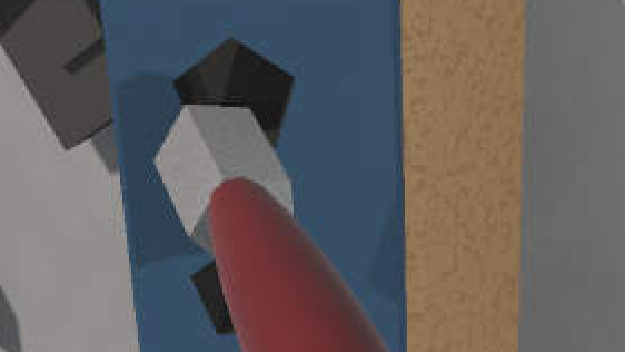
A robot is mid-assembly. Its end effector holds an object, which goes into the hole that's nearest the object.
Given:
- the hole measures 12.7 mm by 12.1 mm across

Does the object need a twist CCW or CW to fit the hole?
It needs a 20° twist CW.
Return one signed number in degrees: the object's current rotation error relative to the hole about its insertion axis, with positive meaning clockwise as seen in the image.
-20
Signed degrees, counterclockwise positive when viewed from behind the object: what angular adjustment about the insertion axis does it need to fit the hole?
-20
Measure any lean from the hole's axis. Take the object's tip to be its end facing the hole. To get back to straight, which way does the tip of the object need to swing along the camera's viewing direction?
Away from the camera
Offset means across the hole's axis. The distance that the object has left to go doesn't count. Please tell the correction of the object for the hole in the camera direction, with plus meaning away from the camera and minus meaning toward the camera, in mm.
-2 mm
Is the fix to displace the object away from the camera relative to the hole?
No
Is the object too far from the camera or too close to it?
Too far from the camera, by 2 mm.
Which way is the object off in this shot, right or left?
It's off to the left.
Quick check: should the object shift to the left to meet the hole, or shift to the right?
It should shift to the right.
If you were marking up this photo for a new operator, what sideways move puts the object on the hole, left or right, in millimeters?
Right, 2 mm
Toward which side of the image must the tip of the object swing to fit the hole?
Right
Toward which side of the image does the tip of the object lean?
Left
